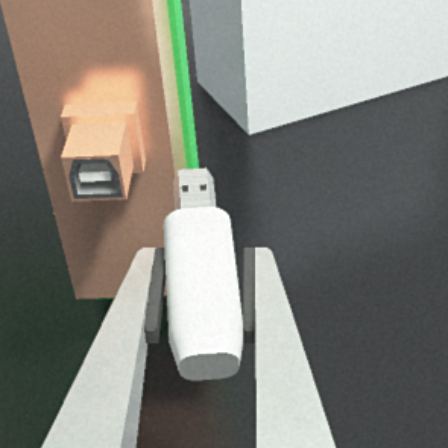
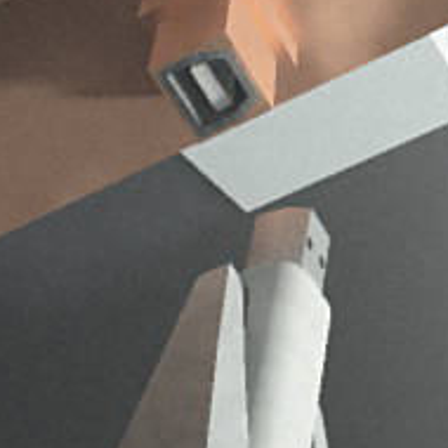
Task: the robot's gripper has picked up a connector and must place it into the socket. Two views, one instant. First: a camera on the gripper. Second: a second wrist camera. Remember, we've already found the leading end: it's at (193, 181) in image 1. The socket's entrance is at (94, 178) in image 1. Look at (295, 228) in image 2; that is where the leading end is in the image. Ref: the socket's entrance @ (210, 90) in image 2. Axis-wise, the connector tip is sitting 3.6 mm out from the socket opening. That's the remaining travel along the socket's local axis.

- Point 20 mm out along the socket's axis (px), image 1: (78, 238)
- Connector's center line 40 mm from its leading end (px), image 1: (207, 344)
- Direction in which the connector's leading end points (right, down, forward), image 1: [-0.10, -0.76, 0.64]
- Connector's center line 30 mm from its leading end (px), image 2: (262, 409)
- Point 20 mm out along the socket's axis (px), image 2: (197, 177)
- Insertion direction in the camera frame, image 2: [0.00, -0.64, 0.77]
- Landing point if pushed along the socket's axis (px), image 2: (296, 213)
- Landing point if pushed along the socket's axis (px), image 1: (194, 171)
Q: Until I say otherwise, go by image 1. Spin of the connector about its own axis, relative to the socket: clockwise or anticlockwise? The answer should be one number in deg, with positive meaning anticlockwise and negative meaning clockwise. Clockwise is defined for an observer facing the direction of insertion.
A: -3
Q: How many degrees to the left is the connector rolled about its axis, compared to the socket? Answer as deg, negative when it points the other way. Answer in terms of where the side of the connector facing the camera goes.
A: -3
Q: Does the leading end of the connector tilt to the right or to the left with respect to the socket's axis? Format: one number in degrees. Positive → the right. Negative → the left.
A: -8
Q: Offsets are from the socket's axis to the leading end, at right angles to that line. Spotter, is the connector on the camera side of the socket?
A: Yes
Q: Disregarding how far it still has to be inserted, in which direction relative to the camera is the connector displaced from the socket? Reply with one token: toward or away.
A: toward
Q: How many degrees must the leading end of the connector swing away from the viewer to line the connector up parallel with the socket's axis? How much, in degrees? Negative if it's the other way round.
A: 8
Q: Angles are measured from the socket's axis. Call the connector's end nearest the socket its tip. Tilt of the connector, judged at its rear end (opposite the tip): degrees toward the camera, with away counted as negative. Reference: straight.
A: -8°
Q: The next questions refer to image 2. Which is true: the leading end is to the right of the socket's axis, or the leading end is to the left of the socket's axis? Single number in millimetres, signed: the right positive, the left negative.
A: 12
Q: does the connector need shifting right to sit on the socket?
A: no
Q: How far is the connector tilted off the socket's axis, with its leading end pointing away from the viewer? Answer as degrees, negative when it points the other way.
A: -10
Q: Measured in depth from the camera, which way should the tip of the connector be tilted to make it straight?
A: Away from the camera
